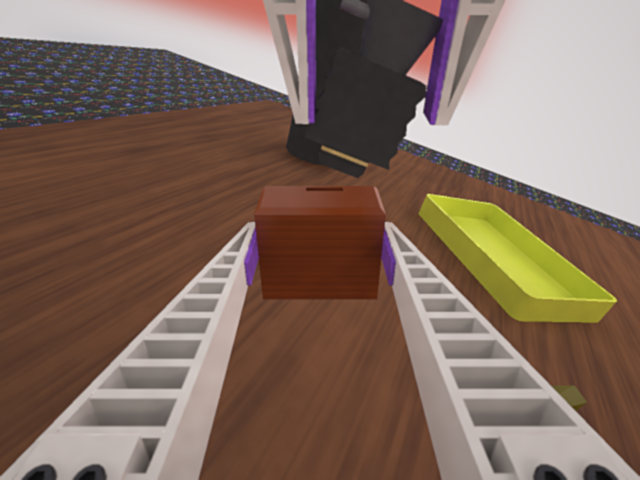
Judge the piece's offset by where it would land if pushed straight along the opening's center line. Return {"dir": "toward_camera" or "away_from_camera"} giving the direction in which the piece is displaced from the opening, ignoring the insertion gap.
{"dir": "toward_camera"}

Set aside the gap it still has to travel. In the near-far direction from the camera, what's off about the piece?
It's too near the camera.

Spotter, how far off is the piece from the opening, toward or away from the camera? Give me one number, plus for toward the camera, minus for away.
+33 mm

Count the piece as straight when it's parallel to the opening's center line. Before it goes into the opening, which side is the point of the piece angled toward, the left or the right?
It's angled toward the left.

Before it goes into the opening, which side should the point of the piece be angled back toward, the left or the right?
It should be angled back toward the right.

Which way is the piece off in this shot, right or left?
It's off to the right.
